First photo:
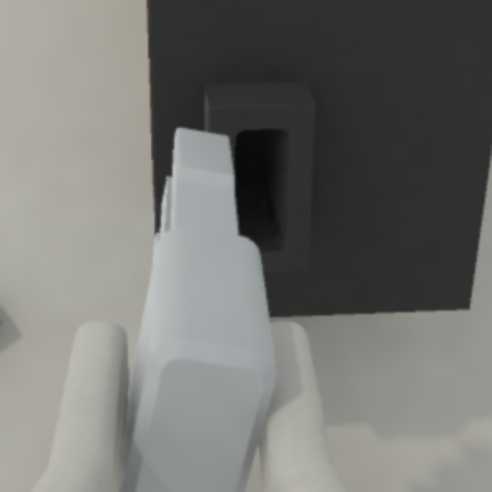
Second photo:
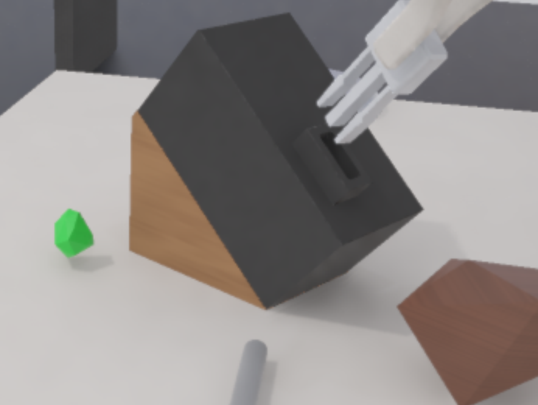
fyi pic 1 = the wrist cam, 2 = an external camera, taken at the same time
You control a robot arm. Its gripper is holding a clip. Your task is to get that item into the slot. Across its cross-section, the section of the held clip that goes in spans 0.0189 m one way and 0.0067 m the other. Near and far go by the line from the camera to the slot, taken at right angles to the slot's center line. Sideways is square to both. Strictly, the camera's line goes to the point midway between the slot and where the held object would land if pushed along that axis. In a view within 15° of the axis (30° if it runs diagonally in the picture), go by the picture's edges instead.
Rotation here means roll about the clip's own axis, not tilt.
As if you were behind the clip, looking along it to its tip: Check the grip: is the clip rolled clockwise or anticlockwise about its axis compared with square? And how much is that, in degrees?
11° clockwise
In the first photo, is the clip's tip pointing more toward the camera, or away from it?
away
